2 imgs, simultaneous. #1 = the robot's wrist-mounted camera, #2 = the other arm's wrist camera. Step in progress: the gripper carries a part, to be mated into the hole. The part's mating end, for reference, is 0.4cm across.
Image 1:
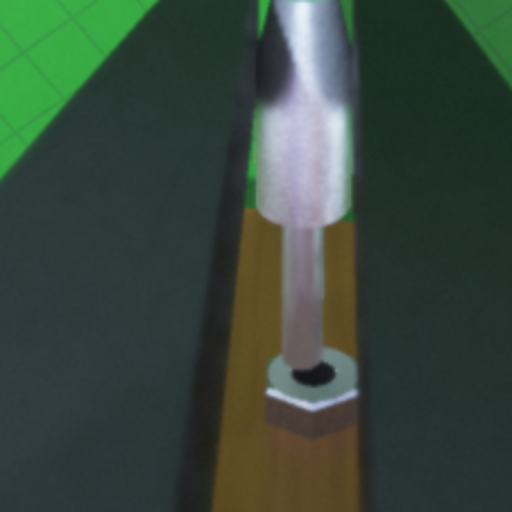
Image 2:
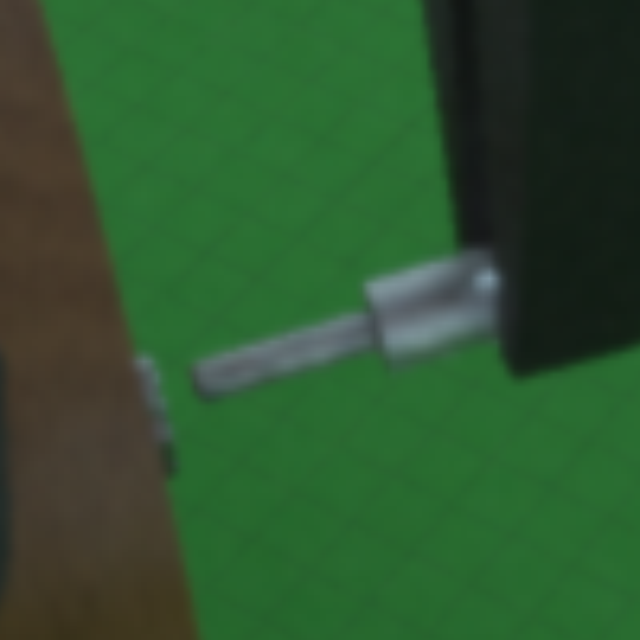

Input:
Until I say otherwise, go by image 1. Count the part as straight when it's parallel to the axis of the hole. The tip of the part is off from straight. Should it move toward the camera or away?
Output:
toward
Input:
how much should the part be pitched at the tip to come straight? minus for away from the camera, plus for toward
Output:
+3°
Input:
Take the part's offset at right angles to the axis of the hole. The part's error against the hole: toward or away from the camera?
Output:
Toward
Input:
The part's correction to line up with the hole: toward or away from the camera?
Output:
Away
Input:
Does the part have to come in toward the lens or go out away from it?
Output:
out
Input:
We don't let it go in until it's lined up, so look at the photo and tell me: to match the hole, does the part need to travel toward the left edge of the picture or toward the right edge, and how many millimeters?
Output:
Toward the right edge, 1 mm
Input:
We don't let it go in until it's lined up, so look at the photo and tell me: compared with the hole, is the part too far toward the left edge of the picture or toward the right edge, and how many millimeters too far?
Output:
Toward the left edge, 1 mm
